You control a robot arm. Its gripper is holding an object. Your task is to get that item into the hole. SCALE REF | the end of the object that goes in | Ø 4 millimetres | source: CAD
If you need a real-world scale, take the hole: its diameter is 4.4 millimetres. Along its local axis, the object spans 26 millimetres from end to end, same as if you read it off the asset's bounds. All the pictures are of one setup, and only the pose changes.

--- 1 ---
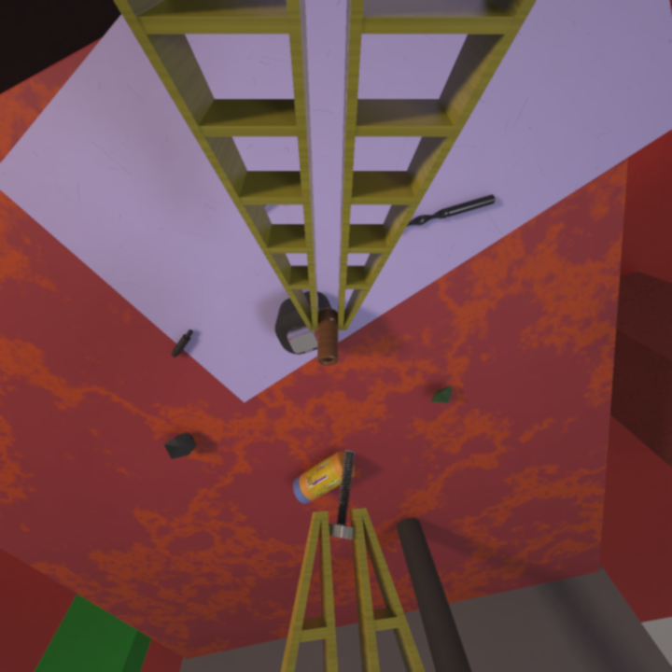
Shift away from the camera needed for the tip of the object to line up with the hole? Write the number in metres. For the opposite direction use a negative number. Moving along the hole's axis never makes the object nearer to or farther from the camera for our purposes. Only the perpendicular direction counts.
-0.0027

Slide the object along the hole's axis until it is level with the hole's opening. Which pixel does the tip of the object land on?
(347, 363)

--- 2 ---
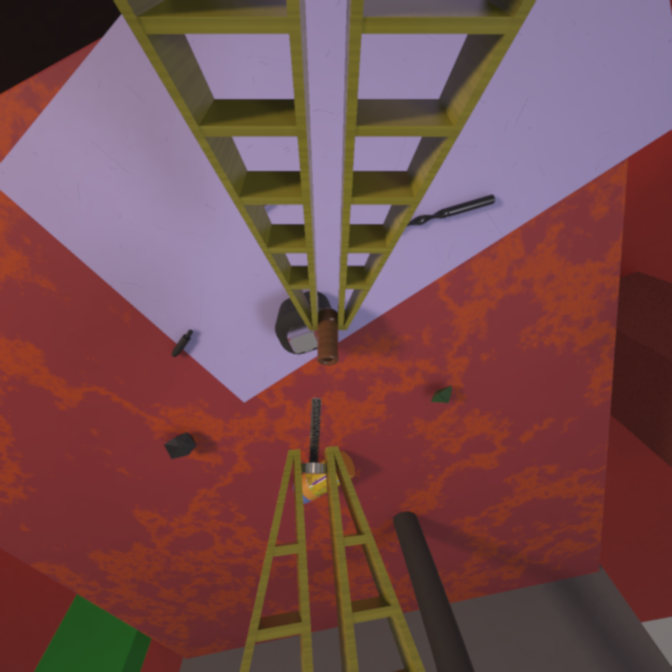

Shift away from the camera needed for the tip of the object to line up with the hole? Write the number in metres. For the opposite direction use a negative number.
-0.0009

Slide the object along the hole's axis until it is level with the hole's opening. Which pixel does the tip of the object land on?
(317, 362)
